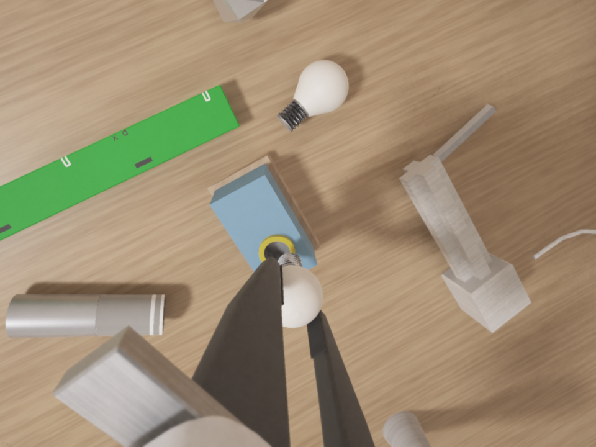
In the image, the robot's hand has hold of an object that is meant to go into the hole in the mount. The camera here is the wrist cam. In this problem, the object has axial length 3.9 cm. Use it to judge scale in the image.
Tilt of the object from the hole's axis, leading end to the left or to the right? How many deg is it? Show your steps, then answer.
Leading end at (289, 263)
30 mm back along its center line: (292, 300)
If it were straight, that would be at (293, 298)
The difference has a component of 0.7 px to the left
At about 2.46 px/mm, that's 0.7 / 2.46 = 0.3 mm
Its tail end leans asin(0.3 / 30) = 1° that way, so its leading end points to the right
=> Right, 1 degree
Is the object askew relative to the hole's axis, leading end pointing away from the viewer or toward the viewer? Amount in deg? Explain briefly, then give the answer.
If it were straight, the object would be seen about 28° from end-on
It's seen about 31° from end-on
Its tail end leans 31 - 28 = 3° away from the viewer, so its leading end points toward the viewer
=> Toward, 3 degrees
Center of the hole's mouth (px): (277, 253)
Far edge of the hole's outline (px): (278, 264)
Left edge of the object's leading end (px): (277, 264)
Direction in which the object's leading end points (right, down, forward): [-0.06, -0.41, 0.91]
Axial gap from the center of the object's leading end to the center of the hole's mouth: 12.4 mm
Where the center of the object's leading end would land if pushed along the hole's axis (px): (288, 251)
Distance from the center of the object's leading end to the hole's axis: 5.8 mm
